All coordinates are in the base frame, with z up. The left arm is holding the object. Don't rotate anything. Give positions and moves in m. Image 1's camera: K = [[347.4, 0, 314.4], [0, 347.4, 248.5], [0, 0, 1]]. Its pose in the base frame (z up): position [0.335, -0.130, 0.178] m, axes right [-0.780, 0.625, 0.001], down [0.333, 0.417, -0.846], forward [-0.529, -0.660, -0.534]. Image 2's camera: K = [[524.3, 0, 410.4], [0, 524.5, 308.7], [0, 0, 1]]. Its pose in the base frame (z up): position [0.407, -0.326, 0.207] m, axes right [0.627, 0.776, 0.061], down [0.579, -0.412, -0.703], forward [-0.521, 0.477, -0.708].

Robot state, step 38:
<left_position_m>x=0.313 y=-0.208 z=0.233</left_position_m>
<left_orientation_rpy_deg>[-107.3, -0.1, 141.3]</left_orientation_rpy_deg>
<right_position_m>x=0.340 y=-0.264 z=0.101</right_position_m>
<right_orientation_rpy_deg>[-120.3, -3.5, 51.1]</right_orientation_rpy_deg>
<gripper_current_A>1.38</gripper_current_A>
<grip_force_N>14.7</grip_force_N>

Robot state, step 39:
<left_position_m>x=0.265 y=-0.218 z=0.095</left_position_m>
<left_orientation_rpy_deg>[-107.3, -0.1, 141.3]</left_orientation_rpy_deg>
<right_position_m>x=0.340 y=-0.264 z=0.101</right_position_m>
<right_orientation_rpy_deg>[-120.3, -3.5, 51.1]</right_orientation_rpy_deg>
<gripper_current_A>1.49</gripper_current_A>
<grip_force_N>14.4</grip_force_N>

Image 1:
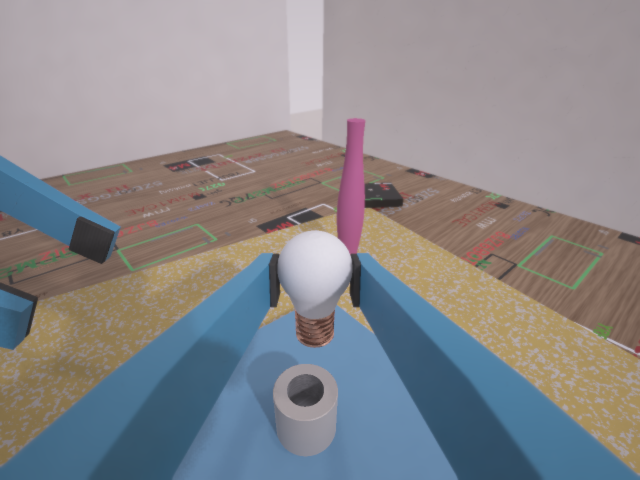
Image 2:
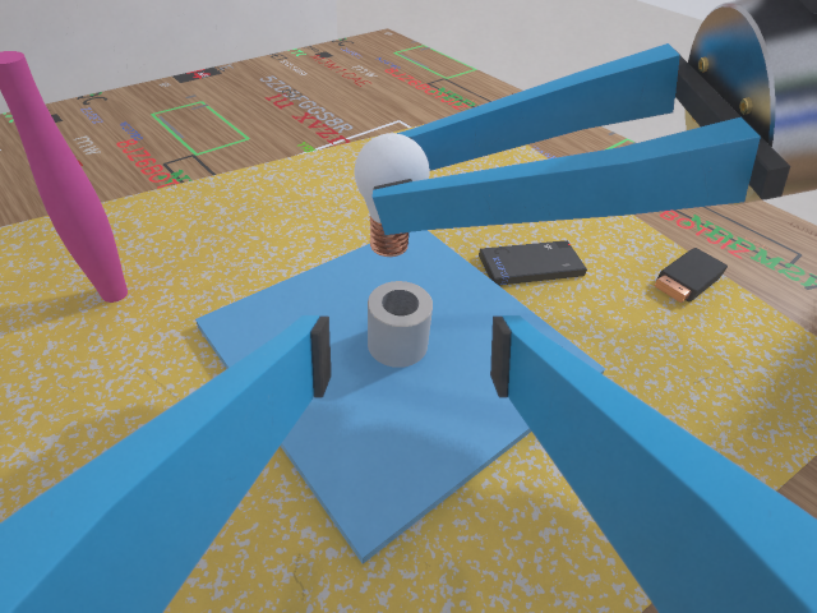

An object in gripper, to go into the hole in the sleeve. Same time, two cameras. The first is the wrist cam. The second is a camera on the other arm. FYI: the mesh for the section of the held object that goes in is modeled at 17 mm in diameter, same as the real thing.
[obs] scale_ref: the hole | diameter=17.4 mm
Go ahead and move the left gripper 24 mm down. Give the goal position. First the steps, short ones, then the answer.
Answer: Now at x=0.265 y=-0.218 z=0.095
Move by x=0.000 y=0.000 z=-0.024
x: 0.265 + 0.000 = 0.265
y: -0.218 + 0.000 = -0.218
z: 0.095 - 0.024 = 0.071
So: x=0.265 y=-0.218 z=0.071

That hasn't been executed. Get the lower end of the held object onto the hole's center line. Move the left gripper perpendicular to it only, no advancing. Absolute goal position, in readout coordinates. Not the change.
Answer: x=0.272 y=-0.216 z=0.095

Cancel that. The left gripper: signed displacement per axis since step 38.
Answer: x=-0.048 y=-0.010 z=-0.138
